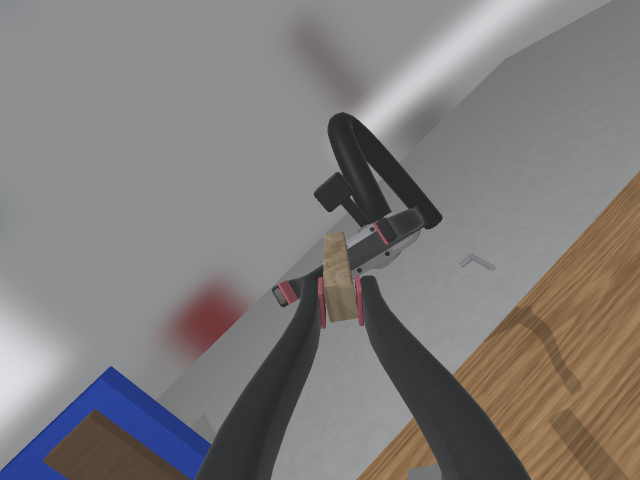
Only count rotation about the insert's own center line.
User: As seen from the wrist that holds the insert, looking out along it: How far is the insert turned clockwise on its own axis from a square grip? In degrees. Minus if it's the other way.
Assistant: -6
